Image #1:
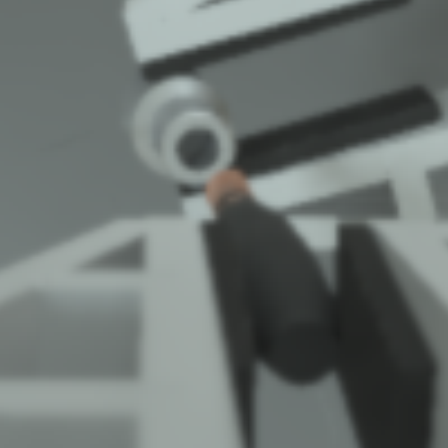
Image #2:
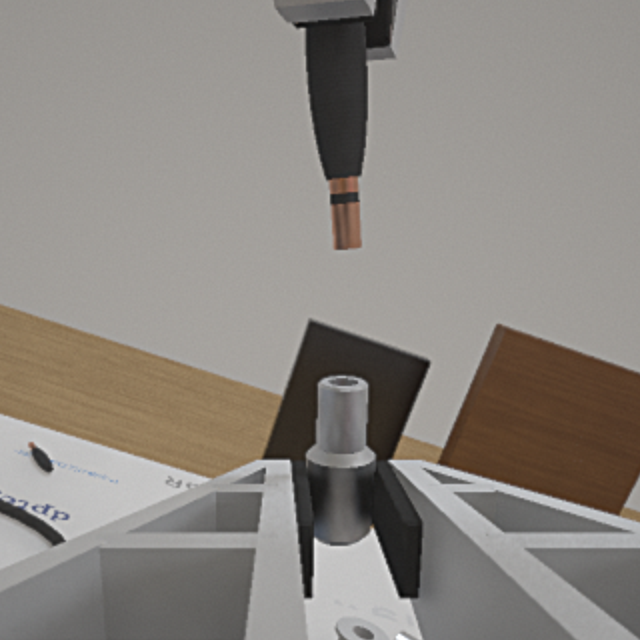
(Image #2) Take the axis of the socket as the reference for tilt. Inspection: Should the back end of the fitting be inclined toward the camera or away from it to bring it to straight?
The back end should be inclined 2° toward the camera.

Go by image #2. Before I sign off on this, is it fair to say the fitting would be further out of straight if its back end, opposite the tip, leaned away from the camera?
Yes

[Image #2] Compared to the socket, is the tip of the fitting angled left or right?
Right.

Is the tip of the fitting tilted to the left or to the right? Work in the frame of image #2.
The tip is tilted to the right.

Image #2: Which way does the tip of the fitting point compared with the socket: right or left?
Right
